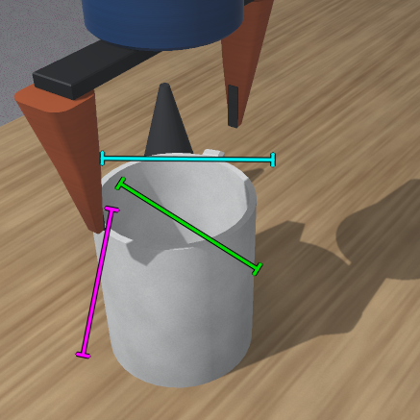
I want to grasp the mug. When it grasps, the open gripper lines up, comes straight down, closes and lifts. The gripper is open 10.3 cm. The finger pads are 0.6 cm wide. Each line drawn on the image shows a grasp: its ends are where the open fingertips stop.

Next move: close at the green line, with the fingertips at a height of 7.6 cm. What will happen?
It's held firmly, and lifts cleanly.
